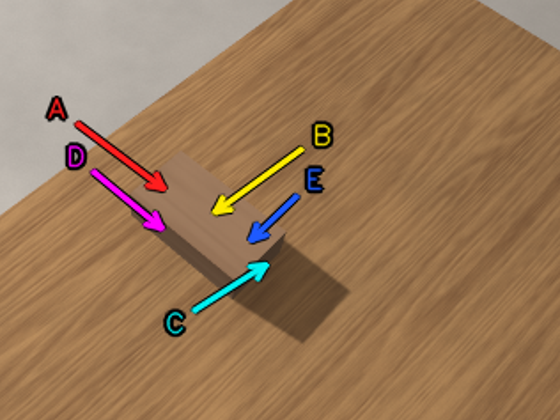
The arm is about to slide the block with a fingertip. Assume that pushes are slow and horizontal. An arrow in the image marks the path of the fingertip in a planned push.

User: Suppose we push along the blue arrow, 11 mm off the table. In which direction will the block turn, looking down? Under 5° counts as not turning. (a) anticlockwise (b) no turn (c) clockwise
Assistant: c
